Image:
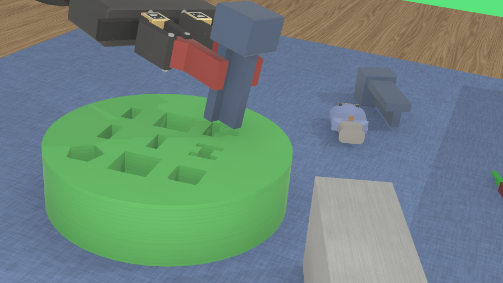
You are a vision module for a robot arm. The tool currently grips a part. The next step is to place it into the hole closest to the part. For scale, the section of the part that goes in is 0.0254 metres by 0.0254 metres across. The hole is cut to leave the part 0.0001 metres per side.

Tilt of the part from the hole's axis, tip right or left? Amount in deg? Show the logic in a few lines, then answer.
Tip at (225, 121)
50 mm back along its center line: (239, 62)
If it were straight, that would be at (230, 60)
The difference has a component of 9.3 px right
At about 1.33 px/mm, that's 9.3 / 1.33 = 7.0 mm
Its tail end leans asin(7.0 / 50) = 8° that way, so its tip points left
=> 8 degrees left
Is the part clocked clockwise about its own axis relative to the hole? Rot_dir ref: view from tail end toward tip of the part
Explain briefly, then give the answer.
Across its tip, its midline runs from (214, 114) to (237, 128)
Matched to the hole, that would run from (210, 116) to (241, 126)
So it's rolled about 26° clockwise
=> Yes
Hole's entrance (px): (222, 131)
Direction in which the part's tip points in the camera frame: [-0.22, 0.87, 0.44]
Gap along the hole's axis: 7.9 mm
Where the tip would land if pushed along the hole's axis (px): (225, 130)
